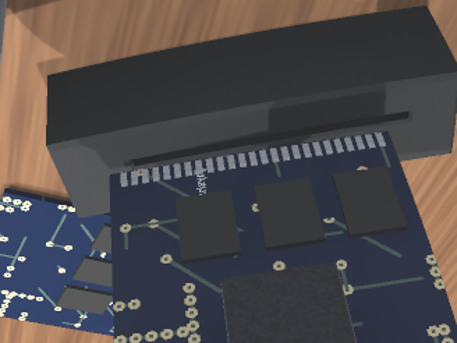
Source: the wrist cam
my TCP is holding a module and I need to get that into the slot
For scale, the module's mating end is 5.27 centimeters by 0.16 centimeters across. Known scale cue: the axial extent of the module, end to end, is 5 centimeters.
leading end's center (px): (249, 153)
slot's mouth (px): (272, 139)
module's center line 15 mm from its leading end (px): (262, 213)
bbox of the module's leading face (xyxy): [112, 130, 384, 179]
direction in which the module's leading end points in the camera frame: [0.00, -0.80, 0.60]
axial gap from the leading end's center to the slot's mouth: 2.4 mm
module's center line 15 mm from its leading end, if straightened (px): (262, 216)
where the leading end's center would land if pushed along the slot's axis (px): (247, 144)
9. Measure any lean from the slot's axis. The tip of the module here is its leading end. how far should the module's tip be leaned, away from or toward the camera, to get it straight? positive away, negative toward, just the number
-3.4°
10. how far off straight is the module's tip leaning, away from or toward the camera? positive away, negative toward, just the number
+3.4°
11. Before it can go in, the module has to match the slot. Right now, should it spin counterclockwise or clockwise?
counterclockwise
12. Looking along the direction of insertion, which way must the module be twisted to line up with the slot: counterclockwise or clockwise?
counterclockwise
